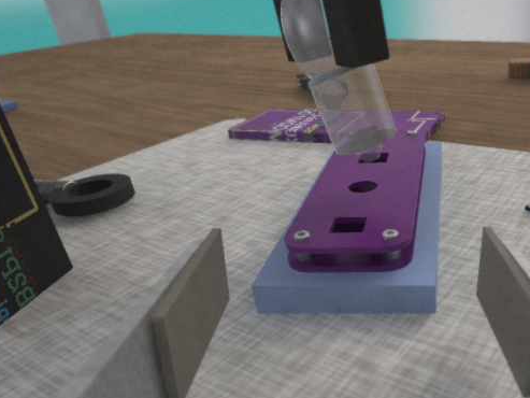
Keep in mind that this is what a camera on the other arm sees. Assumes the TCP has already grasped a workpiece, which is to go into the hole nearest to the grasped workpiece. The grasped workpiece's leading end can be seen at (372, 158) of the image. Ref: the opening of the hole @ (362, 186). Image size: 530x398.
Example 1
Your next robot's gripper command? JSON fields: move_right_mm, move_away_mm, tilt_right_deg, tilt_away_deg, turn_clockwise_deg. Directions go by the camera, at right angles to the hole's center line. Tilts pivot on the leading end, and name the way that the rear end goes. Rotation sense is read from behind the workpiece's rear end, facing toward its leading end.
{"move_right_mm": -3.9, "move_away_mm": 4.7, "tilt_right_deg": 15, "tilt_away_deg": -4, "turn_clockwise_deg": 0}
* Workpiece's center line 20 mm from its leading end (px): (349, 95)
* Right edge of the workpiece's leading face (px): (379, 156)
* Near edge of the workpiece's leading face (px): (372, 161)
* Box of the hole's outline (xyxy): [347, 180, 377, 192]
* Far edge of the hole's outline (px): (362, 181)
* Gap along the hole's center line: 10.7 mm
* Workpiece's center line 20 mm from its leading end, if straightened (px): (366, 92)
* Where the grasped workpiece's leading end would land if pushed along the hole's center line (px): (375, 191)
